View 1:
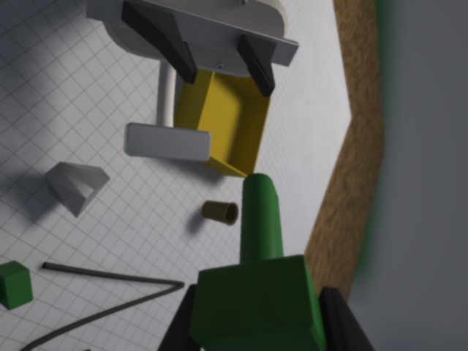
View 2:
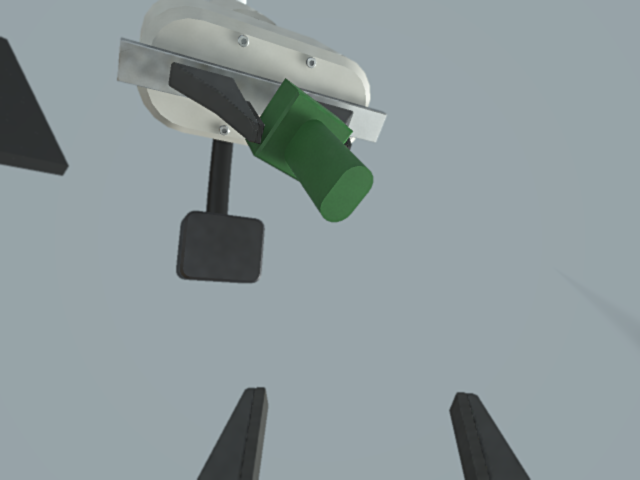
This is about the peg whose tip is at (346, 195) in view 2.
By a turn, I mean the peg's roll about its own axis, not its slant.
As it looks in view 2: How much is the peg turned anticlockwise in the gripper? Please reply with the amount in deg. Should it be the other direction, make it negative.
-19

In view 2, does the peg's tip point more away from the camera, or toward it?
Toward

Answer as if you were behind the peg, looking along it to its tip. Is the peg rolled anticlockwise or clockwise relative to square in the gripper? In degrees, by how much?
19 deg anticlockwise

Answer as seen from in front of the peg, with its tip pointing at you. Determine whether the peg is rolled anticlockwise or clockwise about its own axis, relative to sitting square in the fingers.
Clockwise

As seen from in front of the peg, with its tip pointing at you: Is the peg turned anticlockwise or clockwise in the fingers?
Clockwise
